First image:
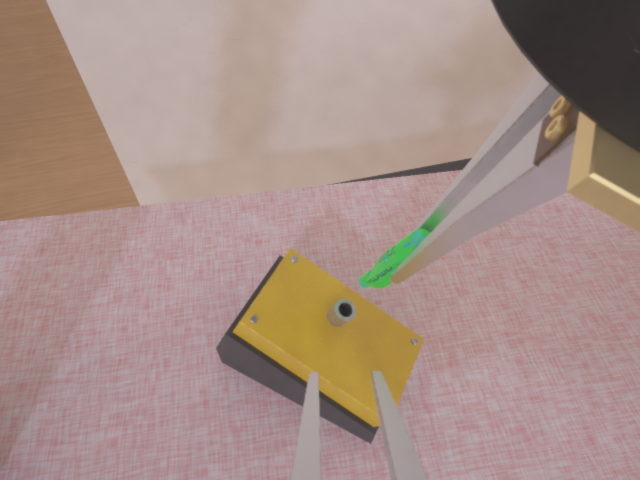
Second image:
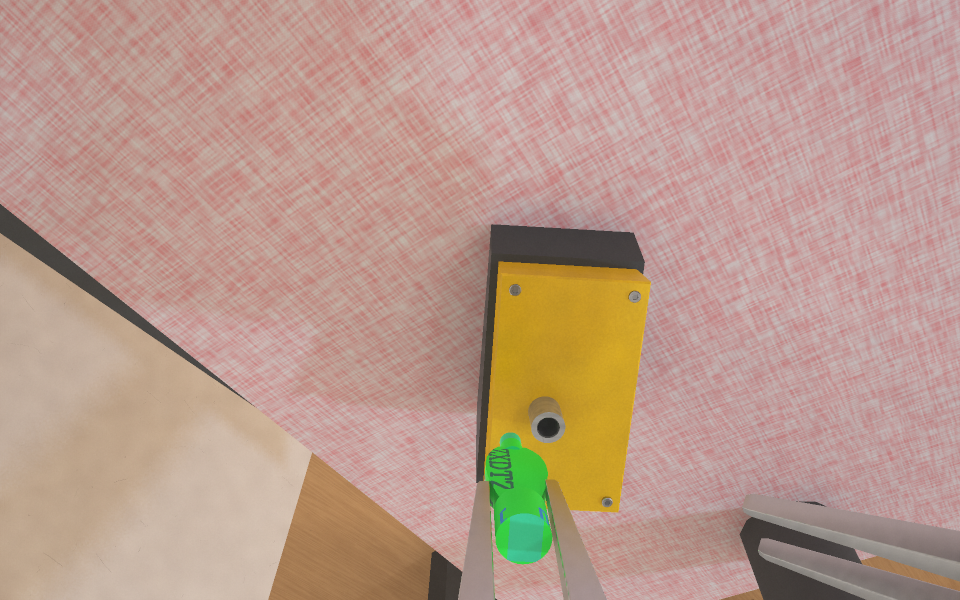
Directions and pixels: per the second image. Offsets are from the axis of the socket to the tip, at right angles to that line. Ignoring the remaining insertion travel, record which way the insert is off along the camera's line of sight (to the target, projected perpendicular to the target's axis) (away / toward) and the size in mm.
Toward, 3.1 mm
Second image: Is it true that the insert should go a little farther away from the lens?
Yes
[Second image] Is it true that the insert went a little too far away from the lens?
No
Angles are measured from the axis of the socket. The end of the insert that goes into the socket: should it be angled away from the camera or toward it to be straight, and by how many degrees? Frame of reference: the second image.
Toward the camera, 4°
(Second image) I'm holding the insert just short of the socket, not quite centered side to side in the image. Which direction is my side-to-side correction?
Rightward.
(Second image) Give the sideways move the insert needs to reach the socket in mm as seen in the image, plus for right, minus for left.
+13.9 mm
